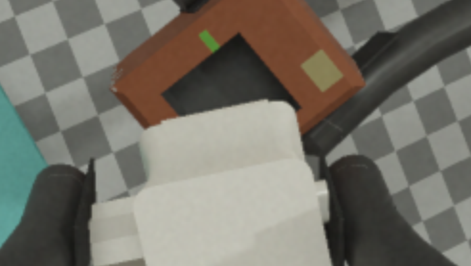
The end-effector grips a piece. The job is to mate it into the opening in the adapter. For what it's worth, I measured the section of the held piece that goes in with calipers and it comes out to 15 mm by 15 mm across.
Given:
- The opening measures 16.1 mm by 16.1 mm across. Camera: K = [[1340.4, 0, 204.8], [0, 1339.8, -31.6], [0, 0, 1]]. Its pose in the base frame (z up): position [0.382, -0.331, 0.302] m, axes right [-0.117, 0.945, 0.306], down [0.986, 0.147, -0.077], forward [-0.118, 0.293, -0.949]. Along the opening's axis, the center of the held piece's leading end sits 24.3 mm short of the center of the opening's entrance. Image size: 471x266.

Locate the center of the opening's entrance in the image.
(231, 100)
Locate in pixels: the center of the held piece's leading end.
(225, 158)
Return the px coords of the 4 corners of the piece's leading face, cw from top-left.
(165, 121), (264, 100), (284, 195), (186, 215)
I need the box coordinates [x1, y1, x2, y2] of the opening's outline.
[160, 31, 302, 168]
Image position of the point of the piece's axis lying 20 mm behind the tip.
(230, 210)
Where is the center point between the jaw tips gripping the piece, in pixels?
(207, 186)
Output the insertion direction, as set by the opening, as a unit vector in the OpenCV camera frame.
[-0.02, -0.19, 0.98]
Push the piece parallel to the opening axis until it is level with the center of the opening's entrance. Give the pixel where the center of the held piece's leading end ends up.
(220, 107)
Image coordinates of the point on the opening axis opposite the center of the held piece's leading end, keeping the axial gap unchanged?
(237, 150)
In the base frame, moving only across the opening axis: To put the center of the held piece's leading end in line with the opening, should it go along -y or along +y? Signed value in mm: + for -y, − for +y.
-1.5
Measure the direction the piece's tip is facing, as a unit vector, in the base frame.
[-0.30, 0.24, -0.92]
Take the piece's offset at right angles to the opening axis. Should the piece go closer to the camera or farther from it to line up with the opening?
Closer
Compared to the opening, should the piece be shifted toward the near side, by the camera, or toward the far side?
Toward the near side, 0.9 mm.
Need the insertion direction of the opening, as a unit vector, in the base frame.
[-0.30, 0.24, -0.92]
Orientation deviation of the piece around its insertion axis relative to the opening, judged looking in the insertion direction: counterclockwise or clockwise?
clockwise
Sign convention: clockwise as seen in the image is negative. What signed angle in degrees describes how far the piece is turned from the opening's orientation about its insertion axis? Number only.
-27.2
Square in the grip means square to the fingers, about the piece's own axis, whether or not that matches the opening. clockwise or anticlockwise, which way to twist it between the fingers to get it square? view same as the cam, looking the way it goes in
clockwise
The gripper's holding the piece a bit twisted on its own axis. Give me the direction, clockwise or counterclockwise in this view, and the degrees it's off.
Counterclockwise, 10.1°
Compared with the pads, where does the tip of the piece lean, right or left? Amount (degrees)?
0.6° left
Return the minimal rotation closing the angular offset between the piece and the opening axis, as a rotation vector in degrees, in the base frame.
[0, 0, 0]
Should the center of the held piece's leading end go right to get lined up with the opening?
Yes
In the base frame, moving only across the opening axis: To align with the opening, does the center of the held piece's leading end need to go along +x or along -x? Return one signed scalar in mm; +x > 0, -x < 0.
-1.3
